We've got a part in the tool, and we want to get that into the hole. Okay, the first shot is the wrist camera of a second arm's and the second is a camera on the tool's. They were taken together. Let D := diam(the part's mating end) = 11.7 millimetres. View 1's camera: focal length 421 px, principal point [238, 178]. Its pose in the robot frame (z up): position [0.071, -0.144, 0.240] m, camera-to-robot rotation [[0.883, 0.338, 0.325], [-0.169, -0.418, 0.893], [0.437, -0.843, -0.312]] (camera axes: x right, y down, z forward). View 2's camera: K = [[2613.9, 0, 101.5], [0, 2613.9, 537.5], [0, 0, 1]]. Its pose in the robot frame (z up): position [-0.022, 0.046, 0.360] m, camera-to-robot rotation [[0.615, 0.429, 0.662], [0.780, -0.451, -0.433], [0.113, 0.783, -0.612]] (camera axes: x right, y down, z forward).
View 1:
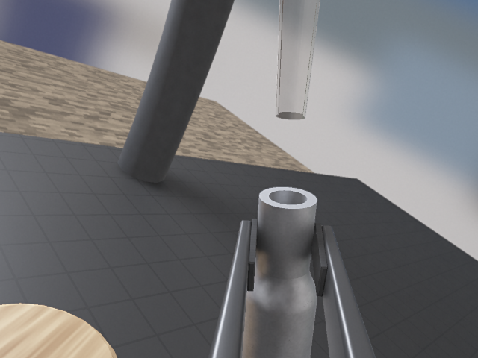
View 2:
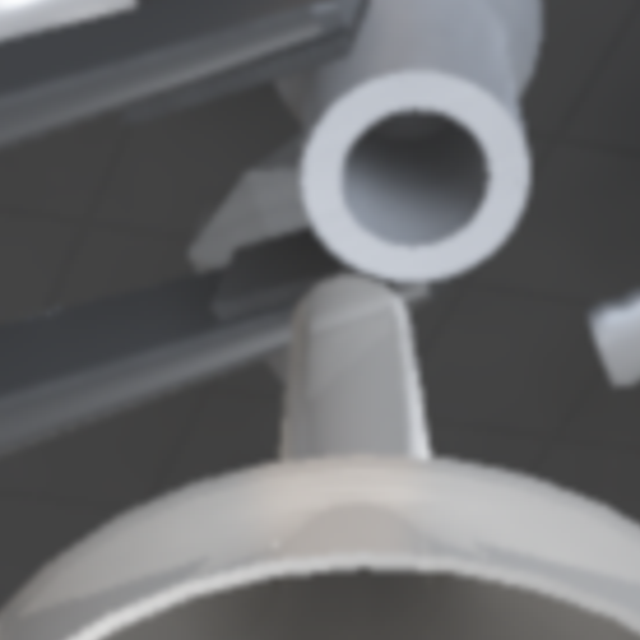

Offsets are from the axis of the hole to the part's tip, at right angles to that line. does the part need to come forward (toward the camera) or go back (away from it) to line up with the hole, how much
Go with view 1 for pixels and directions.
back, 6 mm

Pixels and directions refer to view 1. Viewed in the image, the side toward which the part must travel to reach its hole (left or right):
Right

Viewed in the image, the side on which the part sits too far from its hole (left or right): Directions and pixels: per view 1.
Left

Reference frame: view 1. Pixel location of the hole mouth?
[287, 197]

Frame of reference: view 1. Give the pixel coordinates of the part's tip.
[290, 116]

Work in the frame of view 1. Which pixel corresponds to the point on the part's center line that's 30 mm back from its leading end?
[298, 13]

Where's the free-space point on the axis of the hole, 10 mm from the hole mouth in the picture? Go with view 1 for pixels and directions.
[290, 170]

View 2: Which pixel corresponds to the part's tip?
[350, 329]

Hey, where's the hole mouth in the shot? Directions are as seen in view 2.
[415, 178]

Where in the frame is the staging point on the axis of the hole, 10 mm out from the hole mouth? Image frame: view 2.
[419, 224]

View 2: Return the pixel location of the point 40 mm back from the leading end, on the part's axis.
[358, 593]

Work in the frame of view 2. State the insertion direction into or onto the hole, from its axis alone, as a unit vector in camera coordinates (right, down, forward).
[0.07, -0.51, 0.86]

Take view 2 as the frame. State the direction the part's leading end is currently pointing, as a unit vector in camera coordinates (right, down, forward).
[0.07, -0.51, 0.86]

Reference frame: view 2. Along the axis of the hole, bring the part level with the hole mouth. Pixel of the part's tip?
[346, 184]

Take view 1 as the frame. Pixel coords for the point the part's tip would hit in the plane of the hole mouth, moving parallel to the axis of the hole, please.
[283, 203]
